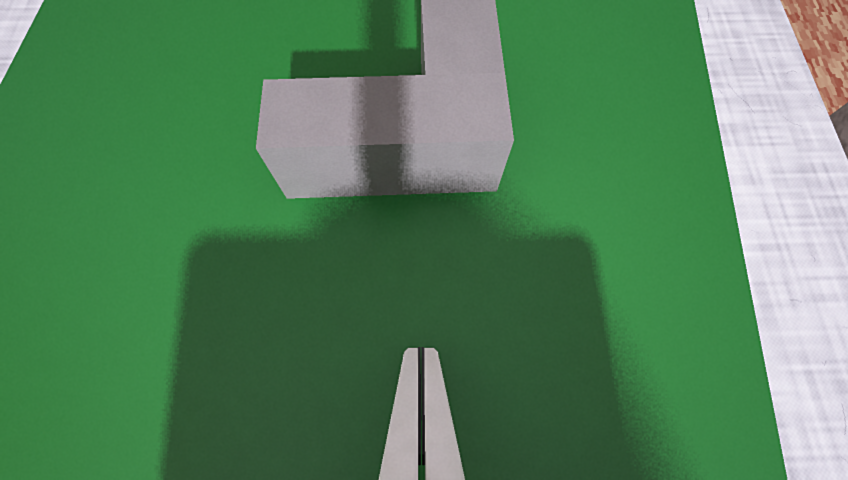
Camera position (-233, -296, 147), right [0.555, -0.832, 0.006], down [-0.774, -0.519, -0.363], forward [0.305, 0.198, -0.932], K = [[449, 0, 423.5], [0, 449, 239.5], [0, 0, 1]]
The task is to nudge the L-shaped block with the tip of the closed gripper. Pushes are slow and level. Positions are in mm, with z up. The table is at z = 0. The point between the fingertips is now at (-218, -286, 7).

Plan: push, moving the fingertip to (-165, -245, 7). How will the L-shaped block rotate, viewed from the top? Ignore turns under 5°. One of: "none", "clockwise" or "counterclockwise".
none
